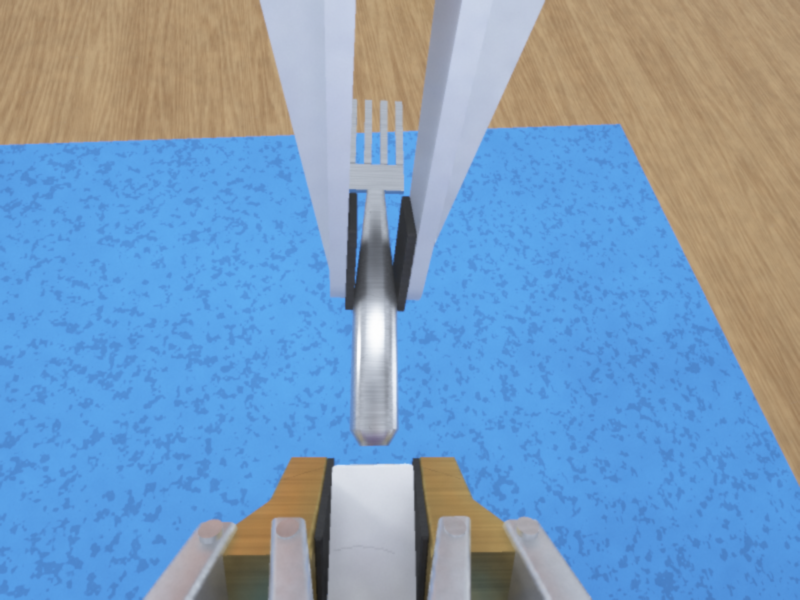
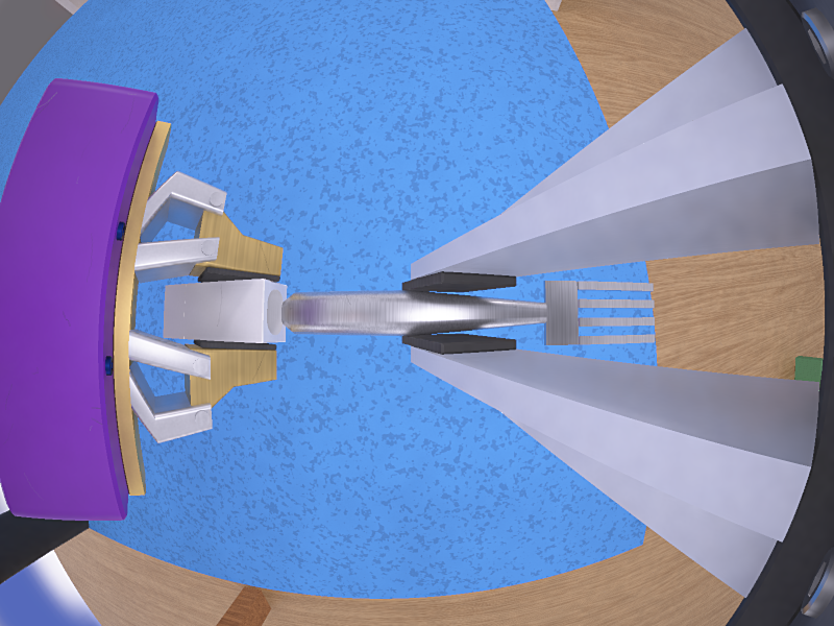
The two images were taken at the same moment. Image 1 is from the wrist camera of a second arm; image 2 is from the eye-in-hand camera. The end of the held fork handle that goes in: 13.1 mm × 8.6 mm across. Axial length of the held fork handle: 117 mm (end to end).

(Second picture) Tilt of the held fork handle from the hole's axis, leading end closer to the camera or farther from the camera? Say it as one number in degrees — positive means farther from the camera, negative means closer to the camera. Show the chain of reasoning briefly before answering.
If it were straight, the held fork handle would be seen about 61° from end-on
It's seen about 61° from end-on
Its tail end leans 61 - 61 = 0°
Answer: 0

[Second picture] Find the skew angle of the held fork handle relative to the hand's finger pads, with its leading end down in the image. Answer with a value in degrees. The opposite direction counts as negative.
0

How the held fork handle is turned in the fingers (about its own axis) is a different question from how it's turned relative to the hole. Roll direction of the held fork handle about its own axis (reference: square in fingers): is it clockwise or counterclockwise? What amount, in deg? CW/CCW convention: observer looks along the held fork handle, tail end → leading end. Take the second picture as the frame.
clockwise, 3°

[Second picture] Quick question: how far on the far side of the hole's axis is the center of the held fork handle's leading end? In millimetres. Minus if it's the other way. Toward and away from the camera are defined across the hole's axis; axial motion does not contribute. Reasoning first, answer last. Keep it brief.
The second picture: leading end at [285, 313], hole at [275, 312]
The first picture: leading end at [374, 445], hole at [372, 464]
Let g be the gap along the axis, d the offset away from the second picture's camera, and s the offset downward in the second picture
s ≈ 0.3 mm
In the second picture it looks 3.2 mm out along the axis: 0.86 g + 0.52 d = 3.2
In the first picture it looks 4.6 mm out along the axis: 1.0 g + 0.02 d = 4.6
Solving: g = 4.6 mm, d = -1.5 mm
Answer: -1.5

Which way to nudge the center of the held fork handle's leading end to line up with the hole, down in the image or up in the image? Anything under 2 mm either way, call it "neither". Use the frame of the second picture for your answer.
neither
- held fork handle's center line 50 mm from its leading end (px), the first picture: [375, 271]
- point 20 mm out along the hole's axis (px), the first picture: [373, 387]
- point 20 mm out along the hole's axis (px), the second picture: [331, 312]
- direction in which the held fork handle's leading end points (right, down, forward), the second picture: [-0.99, 0.00, 0.11]
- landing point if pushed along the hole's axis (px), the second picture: [273, 313]
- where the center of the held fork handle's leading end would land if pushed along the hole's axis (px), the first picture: [374, 464]
